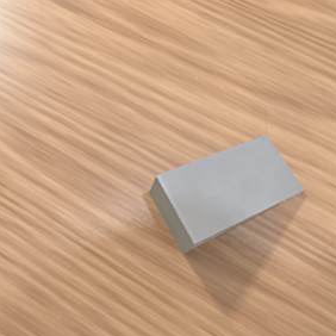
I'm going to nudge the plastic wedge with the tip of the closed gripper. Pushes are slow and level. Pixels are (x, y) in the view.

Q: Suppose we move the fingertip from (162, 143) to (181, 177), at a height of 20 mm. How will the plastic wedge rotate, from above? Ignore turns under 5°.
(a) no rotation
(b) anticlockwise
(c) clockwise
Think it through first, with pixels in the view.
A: In the view, it goes mostly down.
The center of mass is at (214, 195). Projected to the push's height, it's at (218, 190).
The push's line passes left of the center of mass.
Pushing down, left of the center of mass, turns it counterclockwise.
Answer: b
